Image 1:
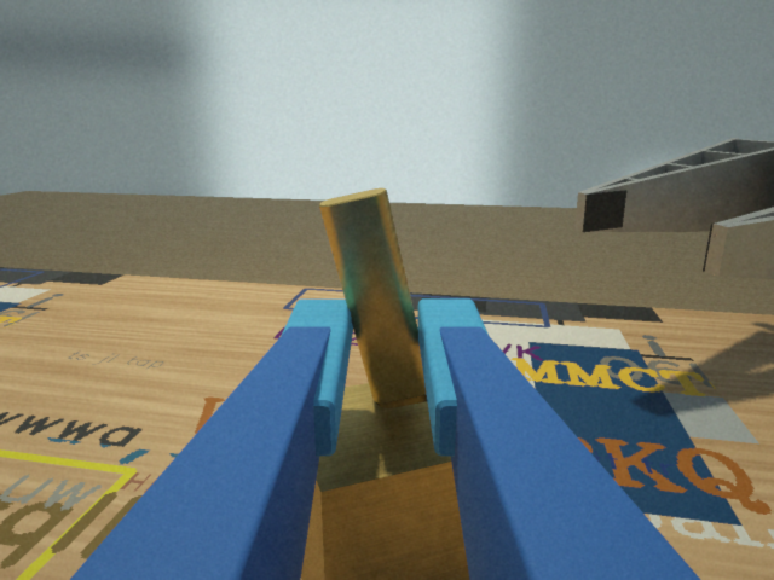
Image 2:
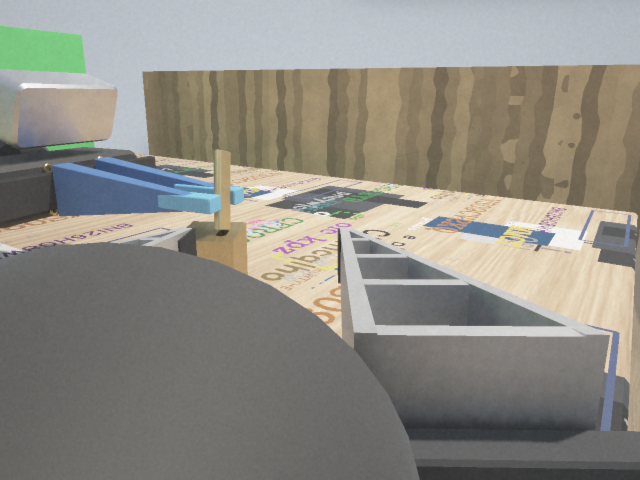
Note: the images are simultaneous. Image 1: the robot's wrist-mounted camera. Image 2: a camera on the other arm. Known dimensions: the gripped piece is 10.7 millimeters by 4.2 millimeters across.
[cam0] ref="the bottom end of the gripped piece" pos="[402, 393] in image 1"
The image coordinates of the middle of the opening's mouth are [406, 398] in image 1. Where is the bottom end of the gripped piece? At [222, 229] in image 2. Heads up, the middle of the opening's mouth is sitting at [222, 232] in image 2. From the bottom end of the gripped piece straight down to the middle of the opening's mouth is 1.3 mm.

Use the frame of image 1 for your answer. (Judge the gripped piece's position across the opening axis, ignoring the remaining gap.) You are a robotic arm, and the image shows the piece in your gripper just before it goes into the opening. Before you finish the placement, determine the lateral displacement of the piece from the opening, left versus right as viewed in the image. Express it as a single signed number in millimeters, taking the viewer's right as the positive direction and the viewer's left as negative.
-0.7 mm

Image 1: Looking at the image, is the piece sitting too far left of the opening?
Yes

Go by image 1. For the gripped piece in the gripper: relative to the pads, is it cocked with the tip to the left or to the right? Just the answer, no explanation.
Right

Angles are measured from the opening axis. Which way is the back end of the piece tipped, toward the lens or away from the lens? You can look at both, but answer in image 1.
Toward the lens

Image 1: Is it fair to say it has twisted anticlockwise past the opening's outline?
No

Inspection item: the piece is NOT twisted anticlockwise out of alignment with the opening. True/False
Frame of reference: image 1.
True

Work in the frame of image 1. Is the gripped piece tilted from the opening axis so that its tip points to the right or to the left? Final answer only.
Right

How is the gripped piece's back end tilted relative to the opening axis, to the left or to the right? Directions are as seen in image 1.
Left
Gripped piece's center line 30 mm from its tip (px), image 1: [362, 238]
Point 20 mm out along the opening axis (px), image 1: [407, 293]
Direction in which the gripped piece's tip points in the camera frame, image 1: [0.22, 0.89, 0.39]
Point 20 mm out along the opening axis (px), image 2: [220, 191]
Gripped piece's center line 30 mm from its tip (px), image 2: [222, 165]
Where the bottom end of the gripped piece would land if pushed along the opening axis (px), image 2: [222, 232]
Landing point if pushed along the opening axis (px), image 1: [401, 399]
